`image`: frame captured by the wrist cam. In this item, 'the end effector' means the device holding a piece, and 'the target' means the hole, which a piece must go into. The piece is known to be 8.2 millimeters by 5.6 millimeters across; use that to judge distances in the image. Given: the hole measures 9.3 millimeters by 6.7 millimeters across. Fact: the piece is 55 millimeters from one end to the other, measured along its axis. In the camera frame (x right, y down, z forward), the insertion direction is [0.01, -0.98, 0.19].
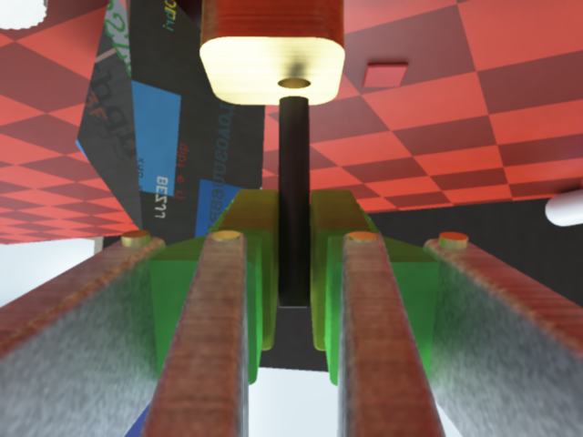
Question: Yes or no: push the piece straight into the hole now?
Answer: Yes. It's lined up and straight, so slide it straight in.

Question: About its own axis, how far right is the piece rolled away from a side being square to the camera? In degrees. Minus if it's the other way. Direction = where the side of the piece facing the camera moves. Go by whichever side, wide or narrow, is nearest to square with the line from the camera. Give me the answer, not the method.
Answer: 0.1

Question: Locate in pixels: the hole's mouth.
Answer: [294, 83]

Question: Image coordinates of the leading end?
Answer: [294, 99]

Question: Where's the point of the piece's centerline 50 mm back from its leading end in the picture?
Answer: [294, 288]

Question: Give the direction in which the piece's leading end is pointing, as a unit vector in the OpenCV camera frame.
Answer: [0.00, -0.98, 0.19]

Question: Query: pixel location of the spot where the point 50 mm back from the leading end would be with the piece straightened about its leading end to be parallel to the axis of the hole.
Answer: [292, 288]
